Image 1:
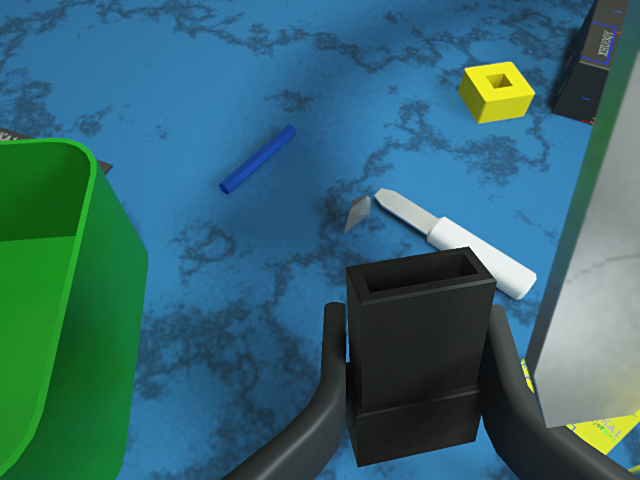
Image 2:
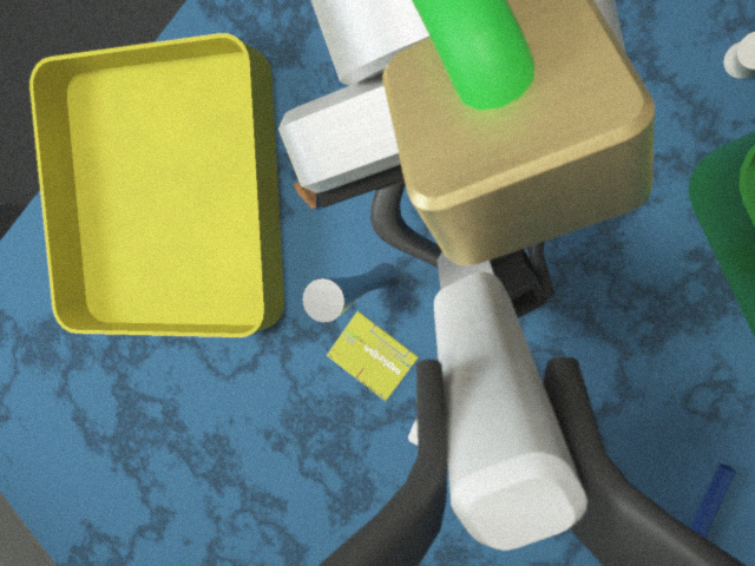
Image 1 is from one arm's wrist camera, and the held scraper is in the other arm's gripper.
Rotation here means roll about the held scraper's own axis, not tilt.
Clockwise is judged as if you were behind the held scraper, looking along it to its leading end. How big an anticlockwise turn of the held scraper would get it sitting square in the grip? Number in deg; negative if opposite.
-28
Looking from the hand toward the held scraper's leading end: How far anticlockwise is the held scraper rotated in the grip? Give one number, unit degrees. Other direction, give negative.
28
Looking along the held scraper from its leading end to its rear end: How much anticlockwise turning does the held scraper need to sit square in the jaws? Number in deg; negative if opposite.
28
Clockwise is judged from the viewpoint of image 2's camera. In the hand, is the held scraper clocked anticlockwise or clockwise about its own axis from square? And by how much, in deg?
28° anticlockwise
